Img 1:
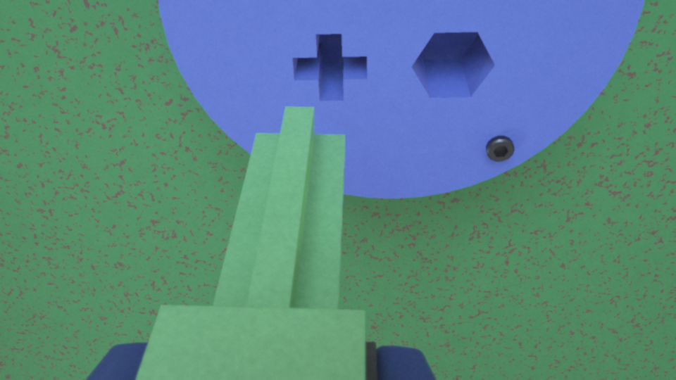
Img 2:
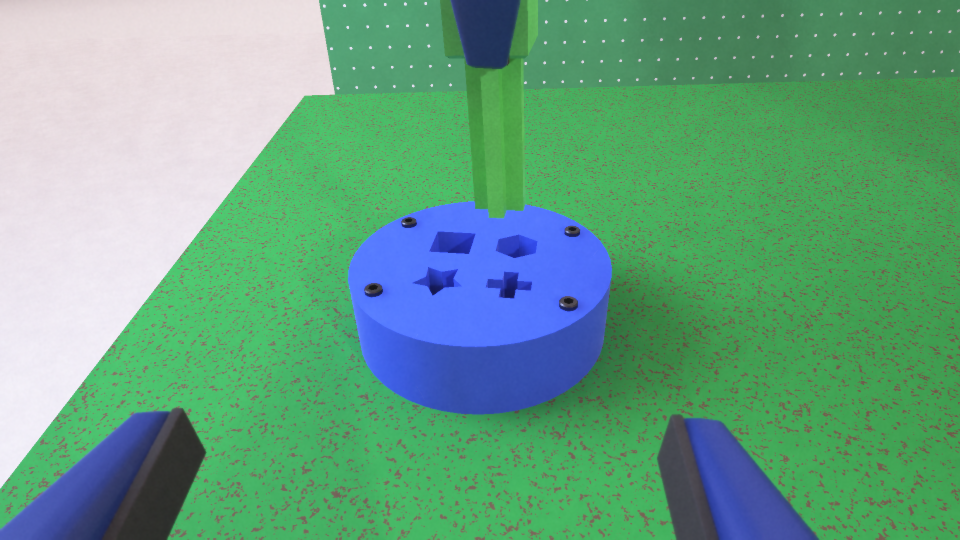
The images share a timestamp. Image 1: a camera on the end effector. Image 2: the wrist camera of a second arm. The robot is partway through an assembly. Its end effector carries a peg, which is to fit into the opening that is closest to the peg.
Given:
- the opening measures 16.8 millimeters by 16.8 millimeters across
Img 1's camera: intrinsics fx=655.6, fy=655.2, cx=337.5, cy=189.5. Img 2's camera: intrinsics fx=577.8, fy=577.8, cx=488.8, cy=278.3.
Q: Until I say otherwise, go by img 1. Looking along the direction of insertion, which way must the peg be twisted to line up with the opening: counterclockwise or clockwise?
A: counterclockwise
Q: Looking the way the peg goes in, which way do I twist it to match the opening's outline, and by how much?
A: Counterclockwise, 2°
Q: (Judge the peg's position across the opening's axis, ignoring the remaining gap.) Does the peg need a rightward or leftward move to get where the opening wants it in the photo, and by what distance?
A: Rightward, 4.5 mm
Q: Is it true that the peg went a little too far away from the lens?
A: No
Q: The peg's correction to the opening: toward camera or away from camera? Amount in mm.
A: Away from camera, 1.8 mm.
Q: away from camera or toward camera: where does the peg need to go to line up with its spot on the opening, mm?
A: away from camera, 1.8 mm
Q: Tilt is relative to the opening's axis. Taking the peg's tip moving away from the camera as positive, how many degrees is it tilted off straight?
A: 2°
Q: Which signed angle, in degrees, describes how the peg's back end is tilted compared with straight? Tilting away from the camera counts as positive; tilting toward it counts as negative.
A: -2°
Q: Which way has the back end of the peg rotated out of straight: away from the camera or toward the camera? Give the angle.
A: Toward the camera, 2°
